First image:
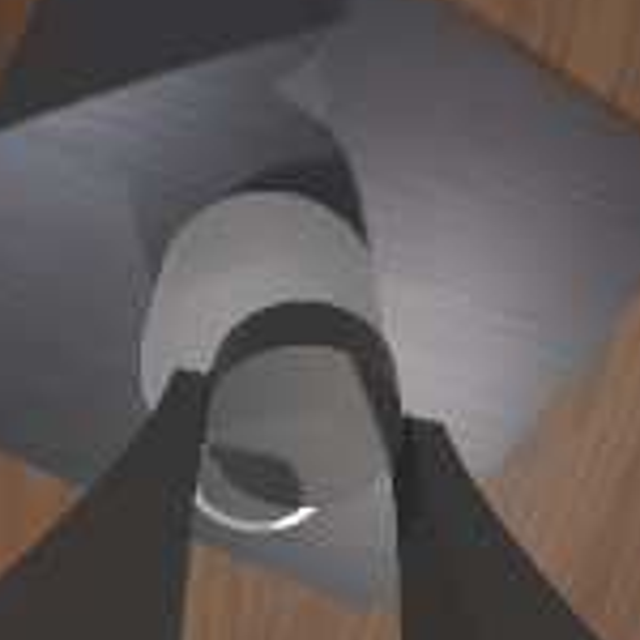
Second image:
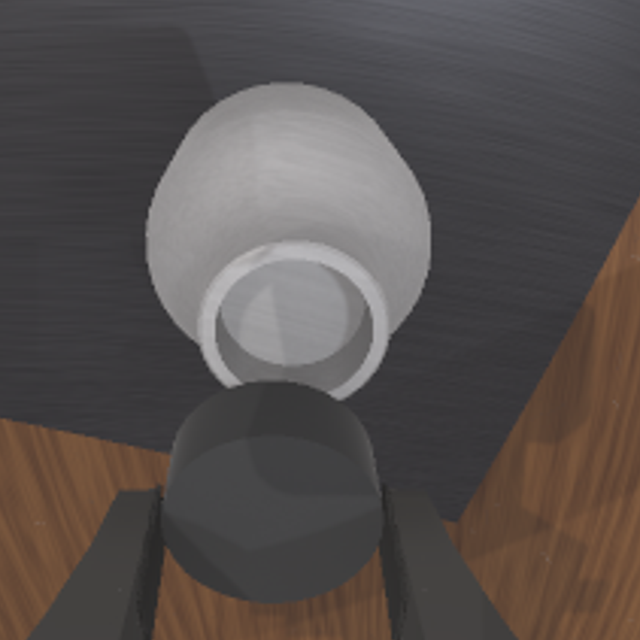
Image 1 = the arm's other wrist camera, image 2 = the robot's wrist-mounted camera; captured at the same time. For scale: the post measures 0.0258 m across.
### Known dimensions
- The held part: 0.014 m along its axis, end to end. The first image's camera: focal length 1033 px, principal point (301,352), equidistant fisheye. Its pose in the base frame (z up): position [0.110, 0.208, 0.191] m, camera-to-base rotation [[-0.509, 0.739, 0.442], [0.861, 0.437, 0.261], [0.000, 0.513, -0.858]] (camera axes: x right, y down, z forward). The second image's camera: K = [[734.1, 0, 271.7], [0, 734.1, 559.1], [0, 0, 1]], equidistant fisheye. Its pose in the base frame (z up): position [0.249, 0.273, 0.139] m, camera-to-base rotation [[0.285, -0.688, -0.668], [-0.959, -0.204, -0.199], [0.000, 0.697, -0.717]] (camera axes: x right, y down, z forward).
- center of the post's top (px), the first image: (256,476)
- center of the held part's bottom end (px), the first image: (303,382)
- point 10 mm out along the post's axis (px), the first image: (254,514)
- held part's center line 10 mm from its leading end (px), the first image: (303,417)
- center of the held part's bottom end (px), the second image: (272,466)
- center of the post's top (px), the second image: (294,332)
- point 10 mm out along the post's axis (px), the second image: (296,369)
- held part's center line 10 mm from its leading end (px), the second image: (272,510)
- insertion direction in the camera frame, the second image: [0.00, -0.70, 0.72]
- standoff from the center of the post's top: 1.2 mm
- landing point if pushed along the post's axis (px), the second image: (272,461)
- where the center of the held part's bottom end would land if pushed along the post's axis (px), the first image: (303,378)
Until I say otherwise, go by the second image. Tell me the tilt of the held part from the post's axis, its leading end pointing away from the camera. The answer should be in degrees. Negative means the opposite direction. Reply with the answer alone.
0
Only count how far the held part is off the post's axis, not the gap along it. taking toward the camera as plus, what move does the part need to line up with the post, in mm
+21.4 mm
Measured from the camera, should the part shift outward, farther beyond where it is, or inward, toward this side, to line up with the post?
Inward
